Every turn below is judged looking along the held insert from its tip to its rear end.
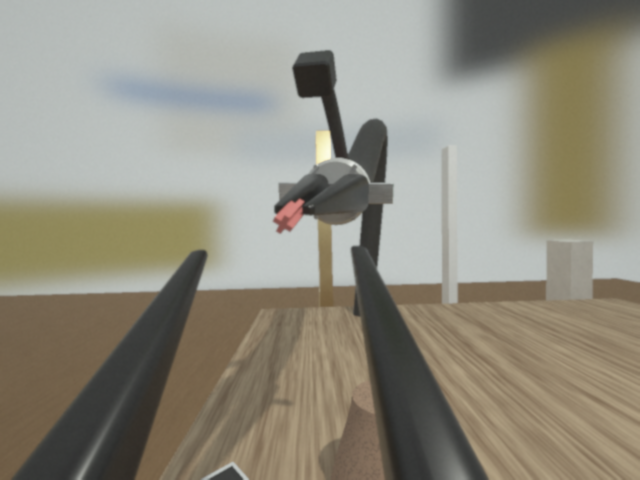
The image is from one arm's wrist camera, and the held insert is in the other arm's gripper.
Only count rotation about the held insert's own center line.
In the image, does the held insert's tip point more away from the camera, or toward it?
toward
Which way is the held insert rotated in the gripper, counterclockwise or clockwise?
clockwise
